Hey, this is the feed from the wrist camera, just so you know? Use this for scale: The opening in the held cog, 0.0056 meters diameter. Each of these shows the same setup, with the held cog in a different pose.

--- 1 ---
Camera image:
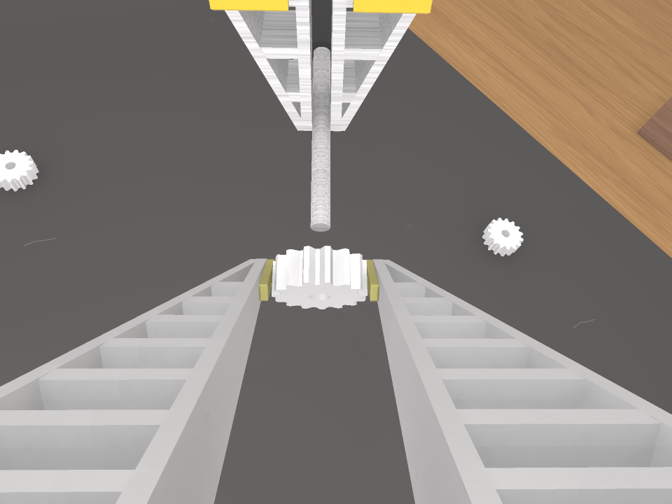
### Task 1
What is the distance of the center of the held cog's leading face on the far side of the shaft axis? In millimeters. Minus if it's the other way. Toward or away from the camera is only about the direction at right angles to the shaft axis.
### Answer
0
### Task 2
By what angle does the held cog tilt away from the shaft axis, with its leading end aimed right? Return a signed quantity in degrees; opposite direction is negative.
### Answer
0
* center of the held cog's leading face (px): (320, 263)
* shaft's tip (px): (320, 227)
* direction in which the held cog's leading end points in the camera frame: [0.00, -0.93, 0.37]

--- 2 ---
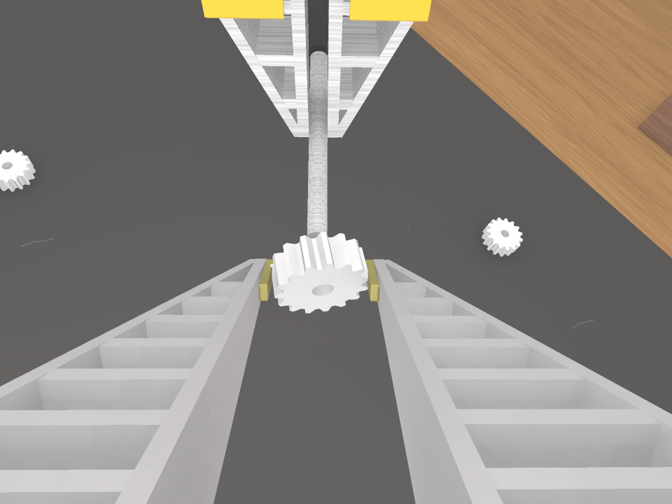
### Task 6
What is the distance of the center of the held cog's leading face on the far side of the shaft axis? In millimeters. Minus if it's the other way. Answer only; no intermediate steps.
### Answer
0
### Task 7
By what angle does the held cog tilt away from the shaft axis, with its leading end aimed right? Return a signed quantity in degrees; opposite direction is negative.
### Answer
-10
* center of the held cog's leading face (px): (316, 259)
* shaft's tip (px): (317, 236)
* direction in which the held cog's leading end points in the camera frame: [-0.19, -0.82, 0.54]

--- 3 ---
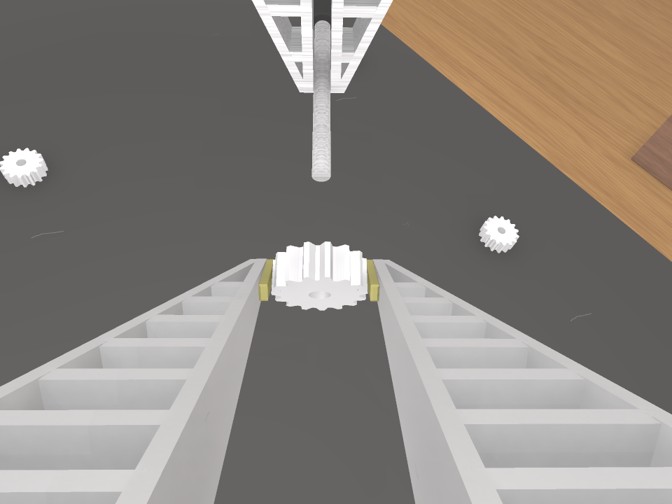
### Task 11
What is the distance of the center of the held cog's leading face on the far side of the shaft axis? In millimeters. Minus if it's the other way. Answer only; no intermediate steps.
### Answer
0
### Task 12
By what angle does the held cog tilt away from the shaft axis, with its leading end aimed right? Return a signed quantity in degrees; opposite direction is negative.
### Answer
0
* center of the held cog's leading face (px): (320, 262)
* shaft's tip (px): (321, 176)
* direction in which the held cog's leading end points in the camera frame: [0.00, -0.90, 0.43]

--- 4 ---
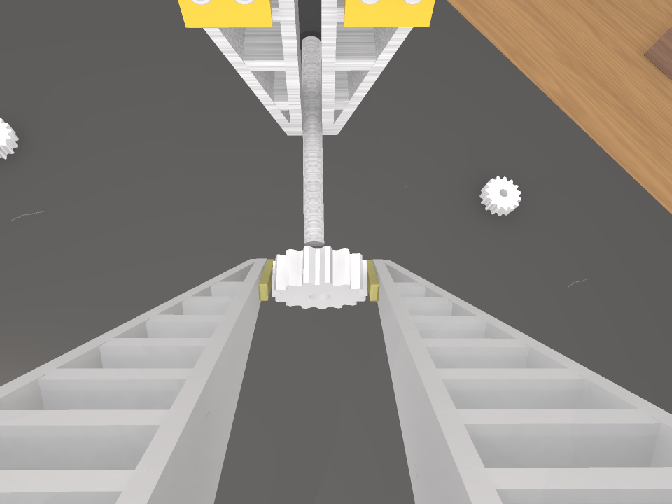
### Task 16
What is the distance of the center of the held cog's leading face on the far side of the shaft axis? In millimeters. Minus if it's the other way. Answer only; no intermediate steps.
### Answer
1
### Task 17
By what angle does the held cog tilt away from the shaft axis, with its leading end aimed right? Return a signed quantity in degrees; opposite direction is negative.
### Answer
1
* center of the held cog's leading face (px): (320, 263)
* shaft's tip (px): (314, 244)
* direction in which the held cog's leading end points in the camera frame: [0.00, -0.93, 0.37]

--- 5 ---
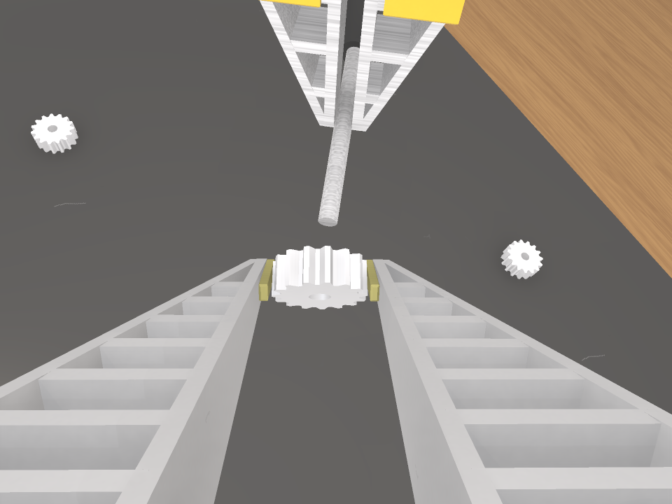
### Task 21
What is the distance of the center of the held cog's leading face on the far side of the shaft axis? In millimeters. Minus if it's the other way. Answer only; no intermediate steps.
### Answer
-2
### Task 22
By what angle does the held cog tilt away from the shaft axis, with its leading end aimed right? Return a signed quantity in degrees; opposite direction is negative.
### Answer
-8
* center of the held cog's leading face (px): (320, 263)
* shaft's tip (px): (327, 222)
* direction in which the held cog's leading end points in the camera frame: [0.00, -0.93, 0.37]

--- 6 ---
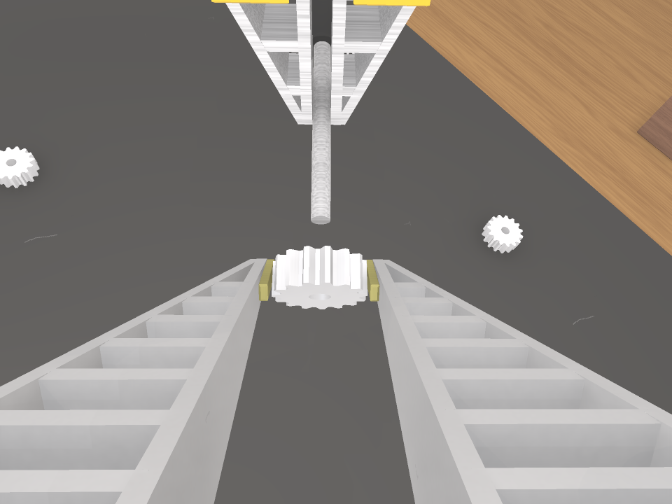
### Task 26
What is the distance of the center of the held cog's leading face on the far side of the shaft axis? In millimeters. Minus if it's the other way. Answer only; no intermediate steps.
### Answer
0
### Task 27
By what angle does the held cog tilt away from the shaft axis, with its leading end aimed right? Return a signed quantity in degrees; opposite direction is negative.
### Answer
0
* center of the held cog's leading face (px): (320, 263)
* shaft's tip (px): (320, 220)
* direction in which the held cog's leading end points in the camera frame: [0.00, -0.93, 0.37]

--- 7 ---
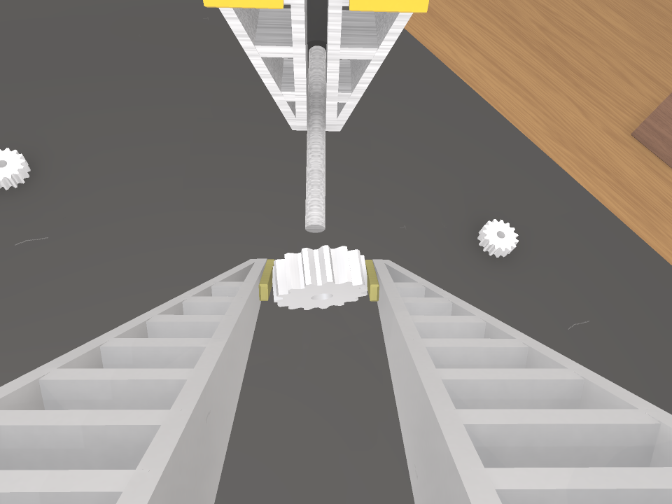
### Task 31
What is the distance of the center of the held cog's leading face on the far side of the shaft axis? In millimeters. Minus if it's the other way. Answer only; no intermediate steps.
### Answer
1
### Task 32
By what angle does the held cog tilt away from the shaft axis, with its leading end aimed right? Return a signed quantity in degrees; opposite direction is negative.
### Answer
-7
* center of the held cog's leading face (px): (318, 263)
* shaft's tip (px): (315, 228)
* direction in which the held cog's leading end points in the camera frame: [-0.12, -0.93, 0.35]

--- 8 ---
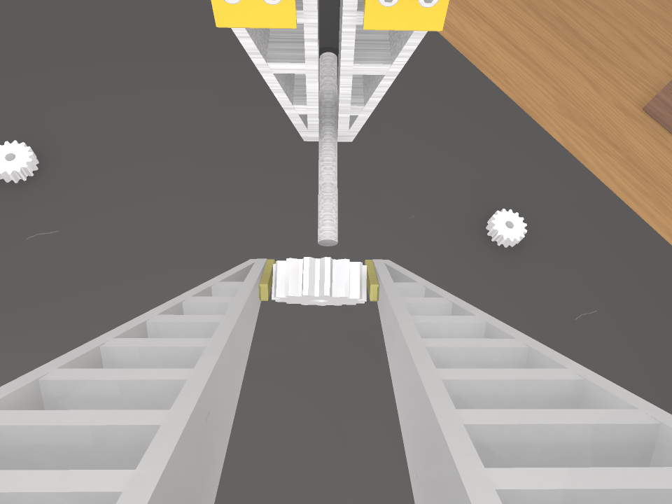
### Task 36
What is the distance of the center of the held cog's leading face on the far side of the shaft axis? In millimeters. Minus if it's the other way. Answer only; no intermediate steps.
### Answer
-1
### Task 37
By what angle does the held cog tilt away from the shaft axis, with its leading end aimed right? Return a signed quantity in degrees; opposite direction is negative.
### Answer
1
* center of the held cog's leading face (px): (320, 265)
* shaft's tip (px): (327, 242)
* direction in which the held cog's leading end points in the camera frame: [0.02, -0.98, 0.21]
